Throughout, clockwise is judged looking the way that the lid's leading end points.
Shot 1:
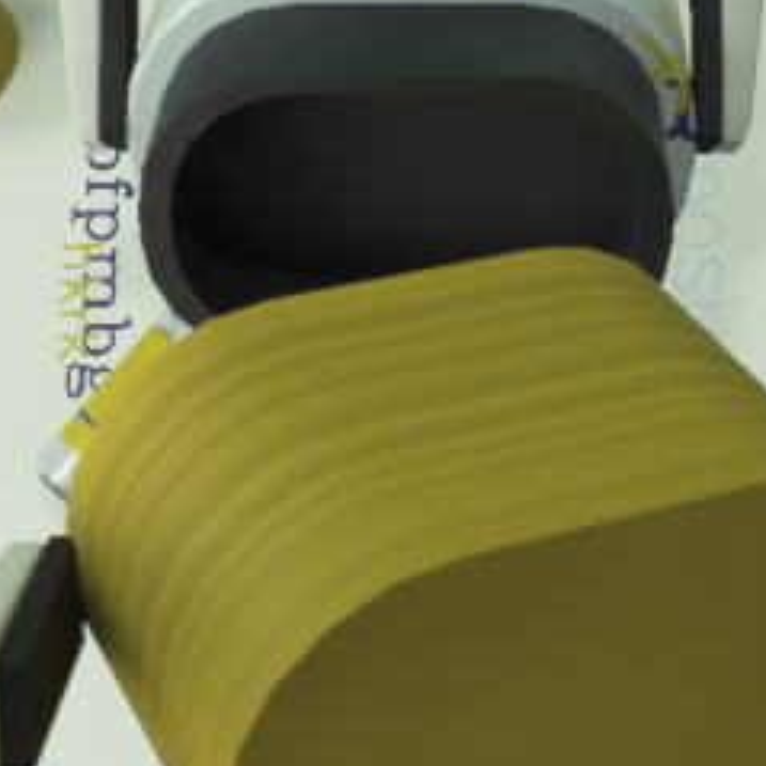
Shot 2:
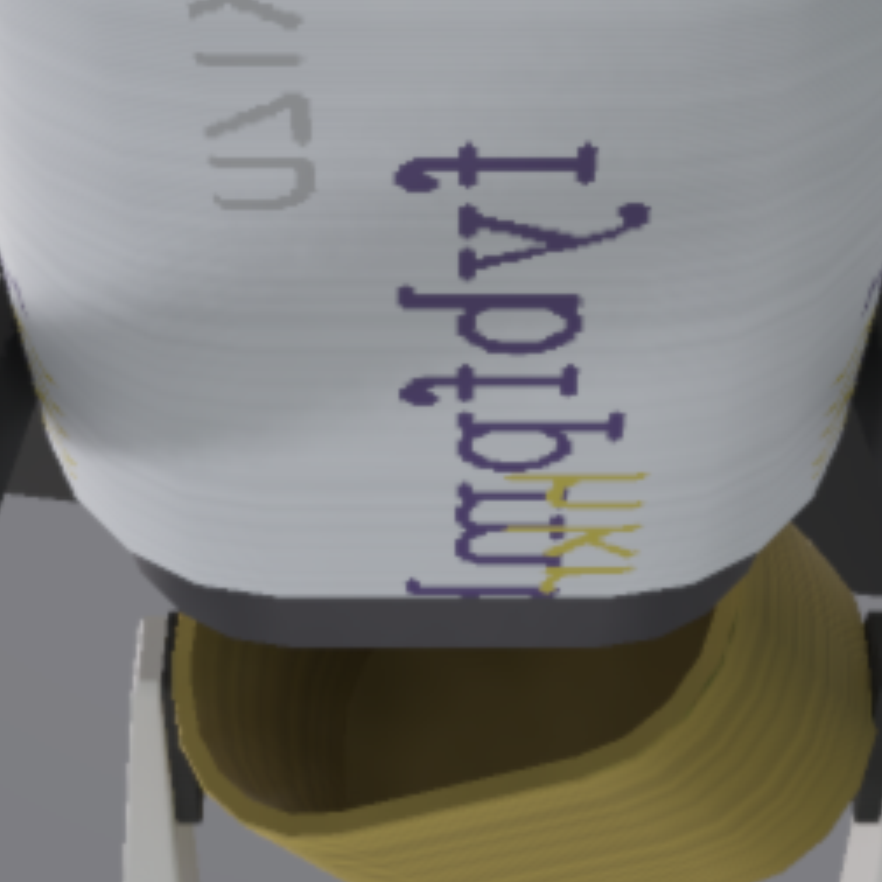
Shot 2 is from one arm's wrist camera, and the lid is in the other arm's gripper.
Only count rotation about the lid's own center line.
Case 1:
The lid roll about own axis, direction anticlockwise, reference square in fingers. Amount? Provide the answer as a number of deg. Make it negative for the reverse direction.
-4
